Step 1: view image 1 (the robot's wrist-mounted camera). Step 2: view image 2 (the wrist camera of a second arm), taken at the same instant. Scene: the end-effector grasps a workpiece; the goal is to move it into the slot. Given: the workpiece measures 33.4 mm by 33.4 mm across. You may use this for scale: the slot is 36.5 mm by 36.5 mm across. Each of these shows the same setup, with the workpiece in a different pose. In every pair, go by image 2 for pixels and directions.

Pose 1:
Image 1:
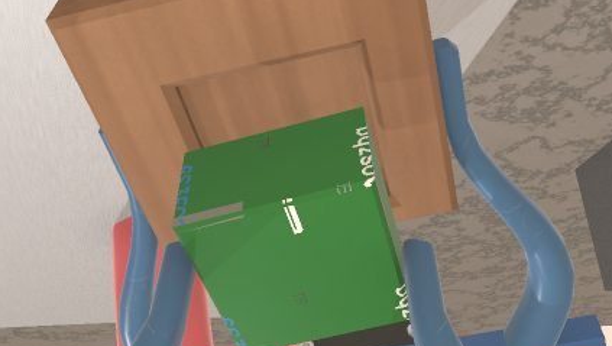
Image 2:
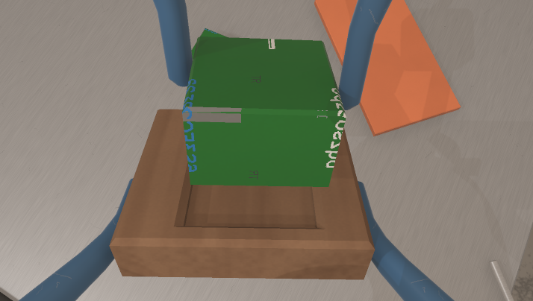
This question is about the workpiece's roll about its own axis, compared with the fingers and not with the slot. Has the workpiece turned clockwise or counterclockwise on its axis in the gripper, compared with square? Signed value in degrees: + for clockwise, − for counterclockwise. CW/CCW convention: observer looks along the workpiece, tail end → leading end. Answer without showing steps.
-15
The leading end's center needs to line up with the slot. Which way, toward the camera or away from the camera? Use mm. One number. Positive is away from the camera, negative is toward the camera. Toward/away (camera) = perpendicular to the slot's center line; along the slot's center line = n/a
2
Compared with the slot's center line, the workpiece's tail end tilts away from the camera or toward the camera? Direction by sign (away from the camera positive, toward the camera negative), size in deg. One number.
-1
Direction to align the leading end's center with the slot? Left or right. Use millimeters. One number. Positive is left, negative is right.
2
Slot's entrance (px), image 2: [251, 175]
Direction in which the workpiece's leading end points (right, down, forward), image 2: [-0.05, 0.71, 0.71]
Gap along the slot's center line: 14 mm

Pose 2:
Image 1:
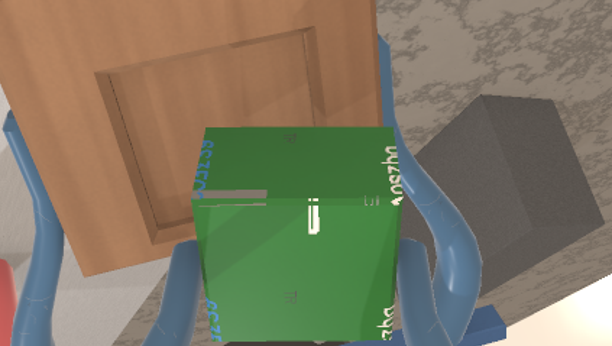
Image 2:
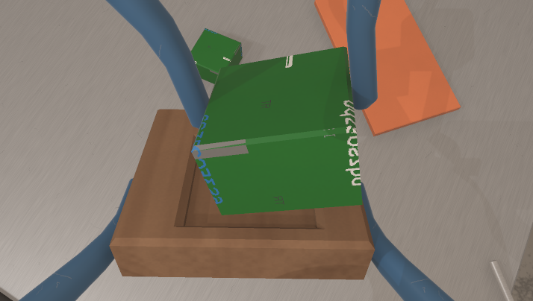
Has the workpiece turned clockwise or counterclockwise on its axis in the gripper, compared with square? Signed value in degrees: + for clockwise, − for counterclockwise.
0
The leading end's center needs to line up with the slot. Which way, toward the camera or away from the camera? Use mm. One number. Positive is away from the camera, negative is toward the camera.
8
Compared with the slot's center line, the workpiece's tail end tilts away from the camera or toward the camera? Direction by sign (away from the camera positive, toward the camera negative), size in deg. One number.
-1
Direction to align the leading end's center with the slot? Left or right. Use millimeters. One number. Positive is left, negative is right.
11
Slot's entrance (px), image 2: [251, 175]
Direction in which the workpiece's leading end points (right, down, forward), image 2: [0.24, 0.70, 0.68]
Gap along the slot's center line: 12 mm

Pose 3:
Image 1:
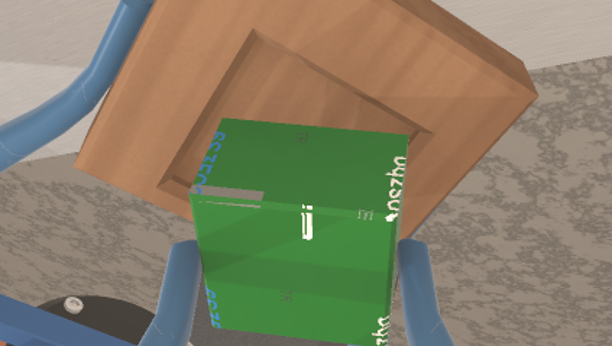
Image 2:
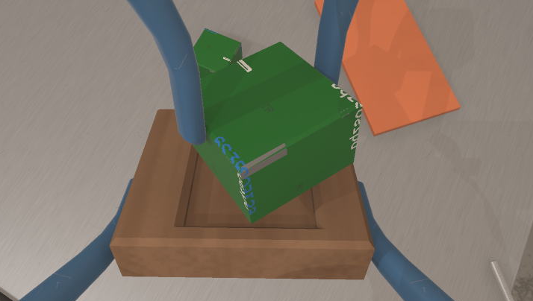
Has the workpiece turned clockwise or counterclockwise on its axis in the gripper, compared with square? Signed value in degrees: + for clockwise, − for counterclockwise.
0
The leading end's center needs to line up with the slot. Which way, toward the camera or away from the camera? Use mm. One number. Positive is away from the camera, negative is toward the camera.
0
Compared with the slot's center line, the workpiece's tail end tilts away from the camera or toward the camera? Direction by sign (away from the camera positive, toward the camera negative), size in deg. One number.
-9
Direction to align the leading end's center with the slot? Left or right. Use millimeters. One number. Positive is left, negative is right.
5
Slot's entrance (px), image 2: [251, 175]
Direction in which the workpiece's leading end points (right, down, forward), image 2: [0.09, 0.60, 0.79]
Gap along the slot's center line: 8 mm

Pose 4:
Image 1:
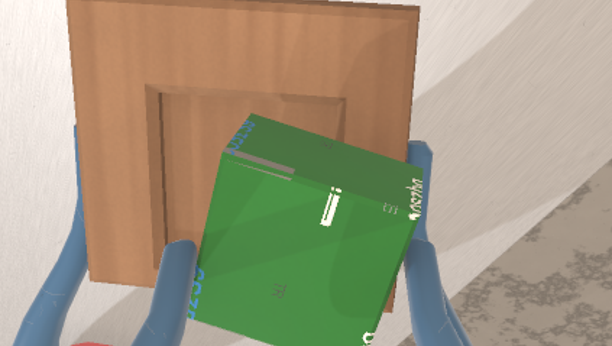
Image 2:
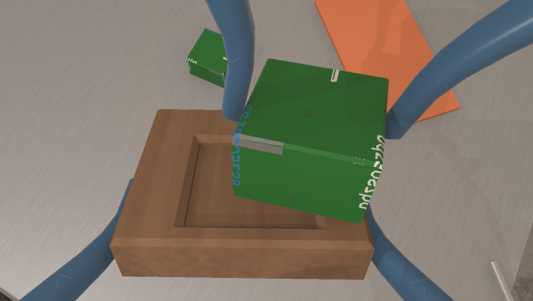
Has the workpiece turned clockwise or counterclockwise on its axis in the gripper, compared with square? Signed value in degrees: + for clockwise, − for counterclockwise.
16
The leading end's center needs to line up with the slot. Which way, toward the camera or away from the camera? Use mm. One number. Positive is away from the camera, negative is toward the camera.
1
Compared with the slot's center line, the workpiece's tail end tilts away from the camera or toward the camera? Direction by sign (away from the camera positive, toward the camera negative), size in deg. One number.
-5
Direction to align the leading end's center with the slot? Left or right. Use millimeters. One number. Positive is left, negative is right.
16
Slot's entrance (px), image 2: [251, 175]
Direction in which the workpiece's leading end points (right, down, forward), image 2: [-0.03, 0.65, 0.76]
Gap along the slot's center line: 6 mm

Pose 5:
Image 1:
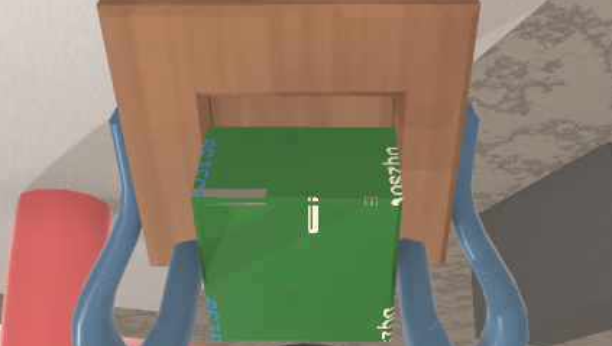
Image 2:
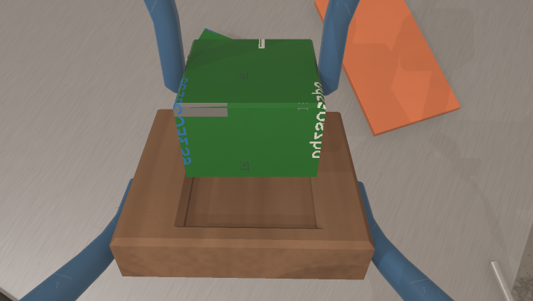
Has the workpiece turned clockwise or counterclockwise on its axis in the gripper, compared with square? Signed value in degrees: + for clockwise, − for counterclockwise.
0
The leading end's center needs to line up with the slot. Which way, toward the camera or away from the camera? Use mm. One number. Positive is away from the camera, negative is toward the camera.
-3
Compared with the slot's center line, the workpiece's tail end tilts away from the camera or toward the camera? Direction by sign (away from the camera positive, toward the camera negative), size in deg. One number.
0
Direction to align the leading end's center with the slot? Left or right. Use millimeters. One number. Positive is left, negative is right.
0
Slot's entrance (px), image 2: [251, 175]
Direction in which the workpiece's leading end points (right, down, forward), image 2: [0.01, 0.72, 0.70]
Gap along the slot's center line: 12 mm
